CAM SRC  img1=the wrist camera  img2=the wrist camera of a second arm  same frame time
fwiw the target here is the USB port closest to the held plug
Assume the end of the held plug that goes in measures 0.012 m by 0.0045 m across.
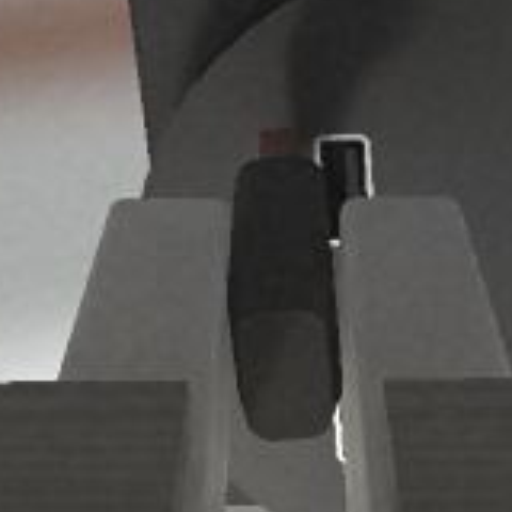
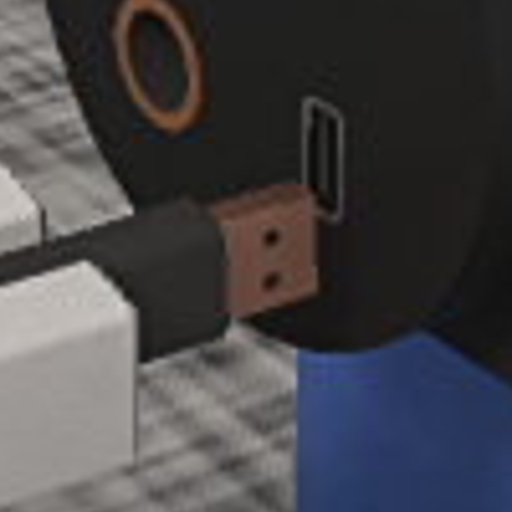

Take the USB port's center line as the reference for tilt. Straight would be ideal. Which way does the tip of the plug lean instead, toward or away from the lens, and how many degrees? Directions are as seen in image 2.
Toward the lens, 7°

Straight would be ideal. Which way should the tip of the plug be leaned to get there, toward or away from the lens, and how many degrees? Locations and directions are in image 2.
Away from the lens, 7°

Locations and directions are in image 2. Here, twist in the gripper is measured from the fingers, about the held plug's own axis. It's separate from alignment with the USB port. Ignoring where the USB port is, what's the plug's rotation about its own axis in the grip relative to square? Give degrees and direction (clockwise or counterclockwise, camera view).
5° counterclockwise

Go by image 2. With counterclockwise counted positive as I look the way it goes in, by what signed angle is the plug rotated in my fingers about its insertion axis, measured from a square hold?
5°

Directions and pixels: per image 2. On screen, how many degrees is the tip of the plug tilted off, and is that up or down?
3°, down

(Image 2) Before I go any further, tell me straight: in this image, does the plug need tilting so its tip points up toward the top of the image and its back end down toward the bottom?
Yes

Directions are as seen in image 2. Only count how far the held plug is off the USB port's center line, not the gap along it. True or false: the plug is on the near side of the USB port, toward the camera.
True

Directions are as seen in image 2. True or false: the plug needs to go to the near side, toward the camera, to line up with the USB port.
False

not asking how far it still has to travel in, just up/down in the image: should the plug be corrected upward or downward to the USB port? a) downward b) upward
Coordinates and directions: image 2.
b

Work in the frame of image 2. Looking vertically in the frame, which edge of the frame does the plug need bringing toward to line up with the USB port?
The top edge

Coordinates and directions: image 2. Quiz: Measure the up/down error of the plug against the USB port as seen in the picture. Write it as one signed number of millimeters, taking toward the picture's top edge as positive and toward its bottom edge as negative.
-7.0 mm
